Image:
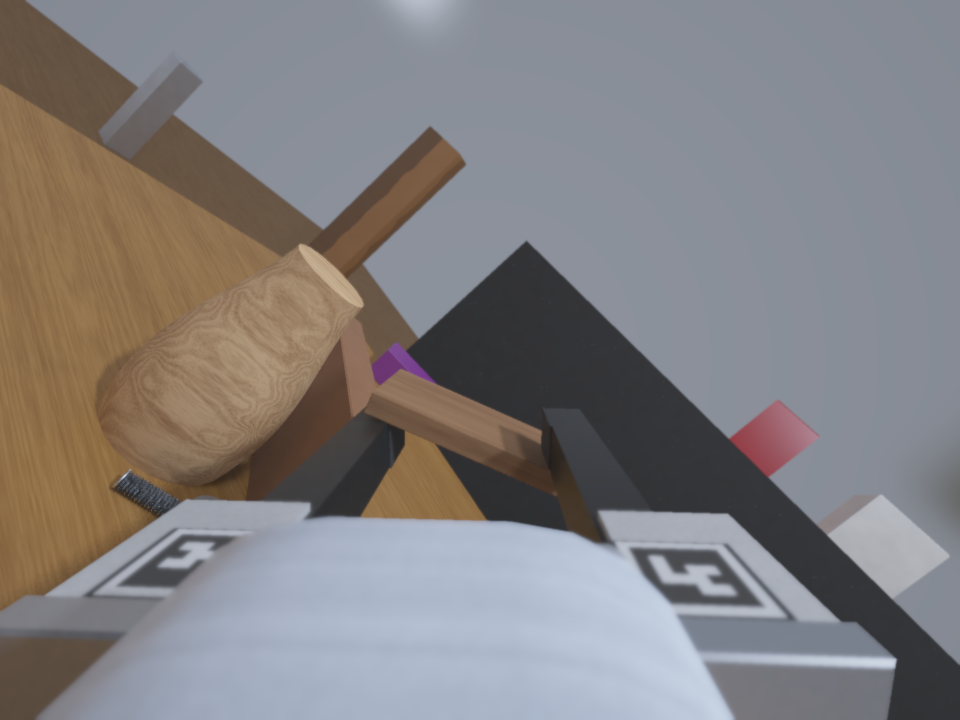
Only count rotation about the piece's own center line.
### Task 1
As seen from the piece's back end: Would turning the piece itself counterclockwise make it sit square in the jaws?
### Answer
yes
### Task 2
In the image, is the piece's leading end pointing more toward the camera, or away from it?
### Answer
away
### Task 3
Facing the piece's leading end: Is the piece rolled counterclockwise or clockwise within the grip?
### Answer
counterclockwise
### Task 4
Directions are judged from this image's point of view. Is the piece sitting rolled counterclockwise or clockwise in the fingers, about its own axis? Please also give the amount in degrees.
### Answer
23° clockwise
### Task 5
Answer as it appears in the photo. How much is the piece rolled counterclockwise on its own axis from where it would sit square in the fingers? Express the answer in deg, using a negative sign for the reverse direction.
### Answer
-23
